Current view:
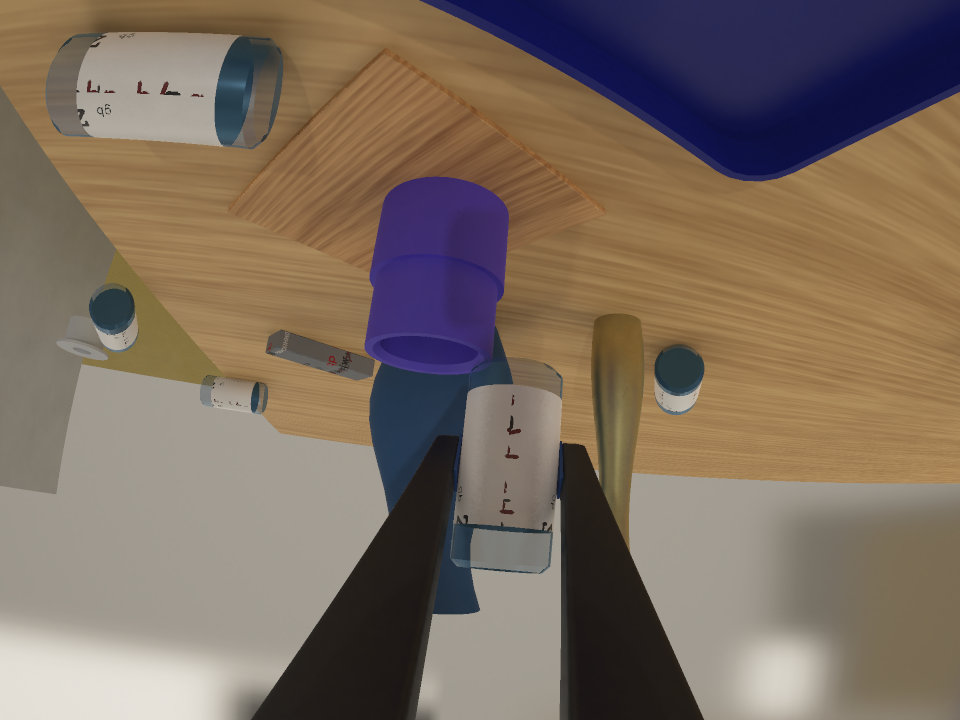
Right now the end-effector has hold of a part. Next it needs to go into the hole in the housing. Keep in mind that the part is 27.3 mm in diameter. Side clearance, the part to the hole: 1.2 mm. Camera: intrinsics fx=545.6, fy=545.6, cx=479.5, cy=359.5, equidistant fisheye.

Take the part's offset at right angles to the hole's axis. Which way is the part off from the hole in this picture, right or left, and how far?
Right, 26.7 mm
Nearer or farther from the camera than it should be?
nearer
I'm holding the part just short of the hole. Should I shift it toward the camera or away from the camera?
I should shift it away from the camera.
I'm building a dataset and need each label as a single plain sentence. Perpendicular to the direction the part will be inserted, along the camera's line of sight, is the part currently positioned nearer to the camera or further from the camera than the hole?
It is positioned nearer to the camera.
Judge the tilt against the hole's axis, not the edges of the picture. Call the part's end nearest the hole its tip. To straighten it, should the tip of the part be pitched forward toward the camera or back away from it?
The tip should be pitched forward toward the camera.
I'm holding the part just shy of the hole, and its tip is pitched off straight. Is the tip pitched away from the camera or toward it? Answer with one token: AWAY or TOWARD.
AWAY
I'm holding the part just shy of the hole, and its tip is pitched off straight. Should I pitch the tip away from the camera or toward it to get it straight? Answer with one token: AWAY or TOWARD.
TOWARD
